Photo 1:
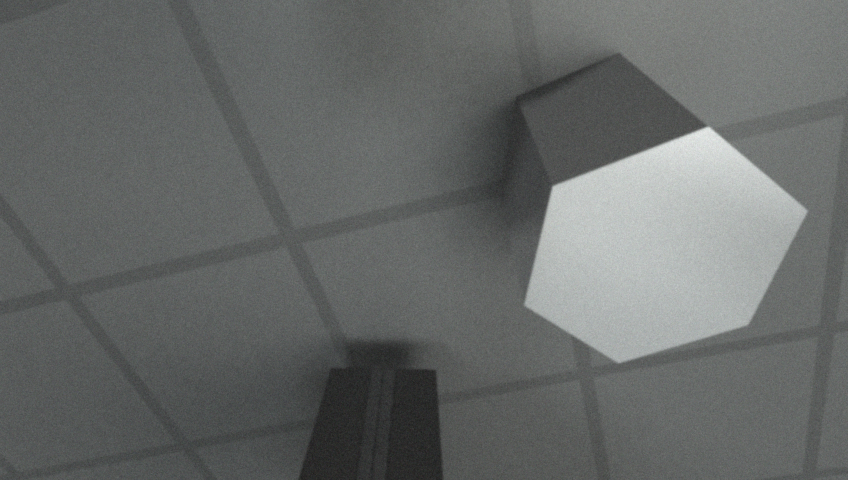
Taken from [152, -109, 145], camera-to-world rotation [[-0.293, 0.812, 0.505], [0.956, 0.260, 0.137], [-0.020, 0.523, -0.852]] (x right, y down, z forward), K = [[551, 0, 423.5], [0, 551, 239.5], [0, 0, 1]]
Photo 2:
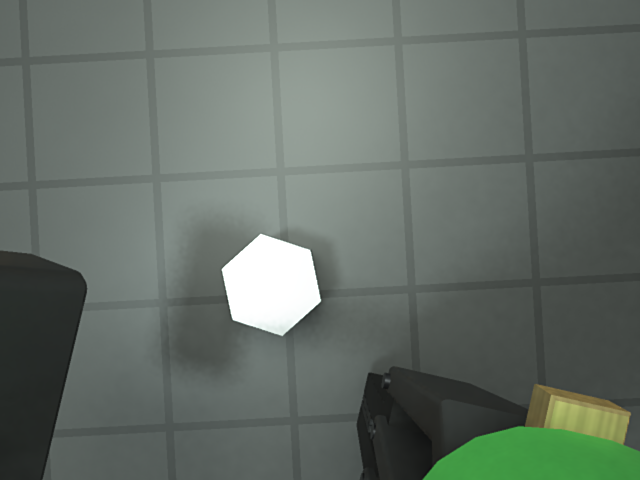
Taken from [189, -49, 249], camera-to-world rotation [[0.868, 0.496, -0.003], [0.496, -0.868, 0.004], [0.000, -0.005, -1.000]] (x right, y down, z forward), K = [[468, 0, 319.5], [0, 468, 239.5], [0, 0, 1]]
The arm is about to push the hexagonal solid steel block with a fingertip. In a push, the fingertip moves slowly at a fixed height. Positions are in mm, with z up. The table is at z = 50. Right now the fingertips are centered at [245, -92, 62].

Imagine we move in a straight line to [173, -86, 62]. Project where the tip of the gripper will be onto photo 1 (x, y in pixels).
[537, 107]

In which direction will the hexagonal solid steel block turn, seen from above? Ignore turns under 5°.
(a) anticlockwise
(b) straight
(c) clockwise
c
